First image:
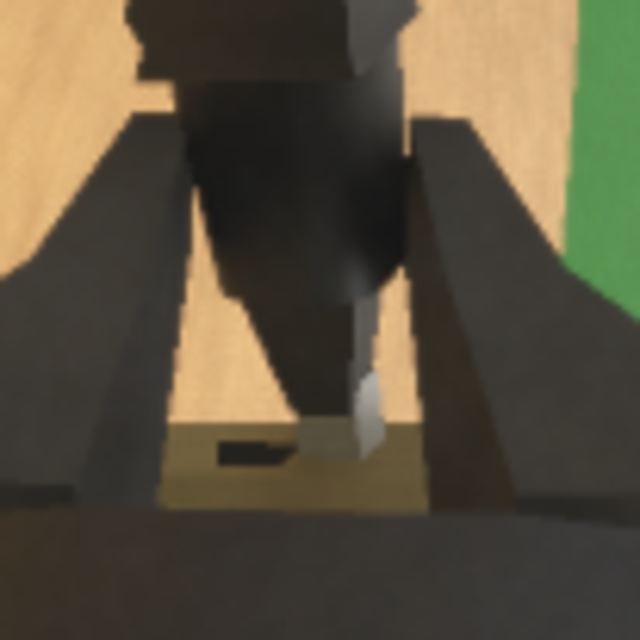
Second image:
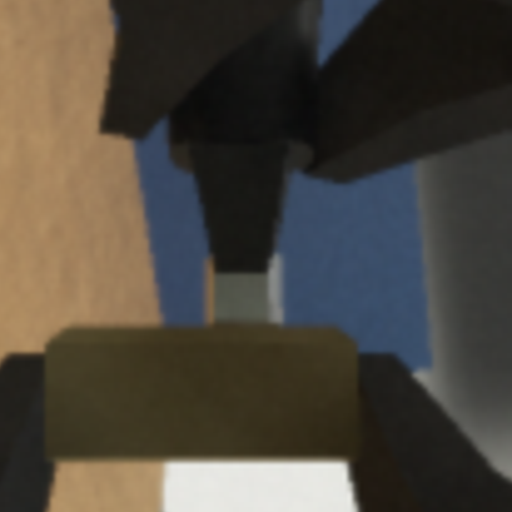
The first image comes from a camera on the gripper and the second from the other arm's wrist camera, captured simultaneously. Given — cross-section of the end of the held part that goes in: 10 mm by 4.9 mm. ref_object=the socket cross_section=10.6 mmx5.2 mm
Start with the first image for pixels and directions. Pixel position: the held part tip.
[337, 448]
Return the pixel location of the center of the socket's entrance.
[254, 454]
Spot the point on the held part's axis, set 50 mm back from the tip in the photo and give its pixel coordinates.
[279, 18]
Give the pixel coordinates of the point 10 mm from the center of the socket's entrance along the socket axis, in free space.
[242, 378]
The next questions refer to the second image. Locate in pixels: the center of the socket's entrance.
[166, 331]
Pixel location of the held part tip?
[243, 323]
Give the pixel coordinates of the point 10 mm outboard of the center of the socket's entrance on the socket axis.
[167, 256]
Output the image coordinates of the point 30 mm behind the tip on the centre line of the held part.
[241, 104]
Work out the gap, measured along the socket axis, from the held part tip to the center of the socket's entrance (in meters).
0.0011 m
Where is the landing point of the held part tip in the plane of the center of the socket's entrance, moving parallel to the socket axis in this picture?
[243, 331]
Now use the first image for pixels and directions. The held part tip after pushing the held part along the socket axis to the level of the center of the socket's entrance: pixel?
[338, 456]
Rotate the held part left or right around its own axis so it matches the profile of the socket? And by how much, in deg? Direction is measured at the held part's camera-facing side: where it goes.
Can't tell exactly from this view: probably between 19° left and 13° right. I'd look again from closer, or from another side.
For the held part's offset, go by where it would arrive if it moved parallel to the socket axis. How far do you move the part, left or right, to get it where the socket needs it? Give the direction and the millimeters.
9.4 mm left
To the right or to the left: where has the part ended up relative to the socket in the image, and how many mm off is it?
To the right, 9.4 mm
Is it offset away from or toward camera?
Toward
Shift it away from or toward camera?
Away
